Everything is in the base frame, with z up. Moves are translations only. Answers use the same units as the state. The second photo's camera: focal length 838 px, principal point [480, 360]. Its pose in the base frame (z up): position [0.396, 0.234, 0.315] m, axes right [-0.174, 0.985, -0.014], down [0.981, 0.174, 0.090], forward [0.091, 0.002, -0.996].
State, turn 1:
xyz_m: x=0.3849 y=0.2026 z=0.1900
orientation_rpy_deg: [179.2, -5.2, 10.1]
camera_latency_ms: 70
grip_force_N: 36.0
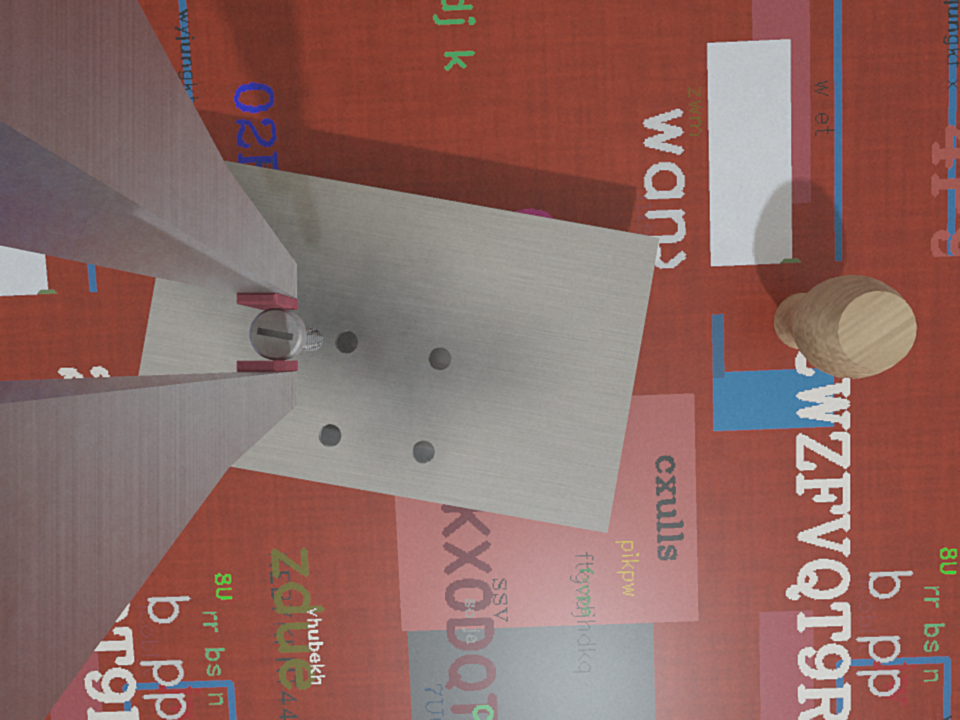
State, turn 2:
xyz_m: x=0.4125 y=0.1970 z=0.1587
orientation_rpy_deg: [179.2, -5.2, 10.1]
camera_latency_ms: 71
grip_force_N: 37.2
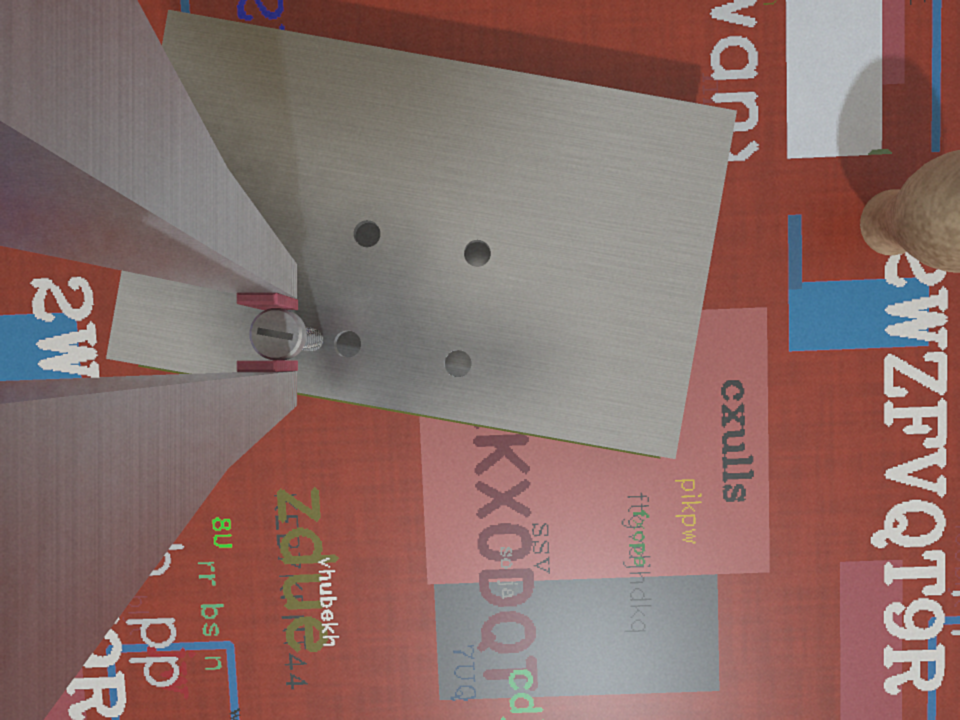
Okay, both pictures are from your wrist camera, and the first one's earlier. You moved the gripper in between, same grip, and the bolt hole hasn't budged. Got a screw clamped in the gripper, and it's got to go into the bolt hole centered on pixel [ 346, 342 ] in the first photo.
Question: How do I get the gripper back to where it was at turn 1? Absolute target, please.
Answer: x=0.3849 y=0.2026 z=0.1900
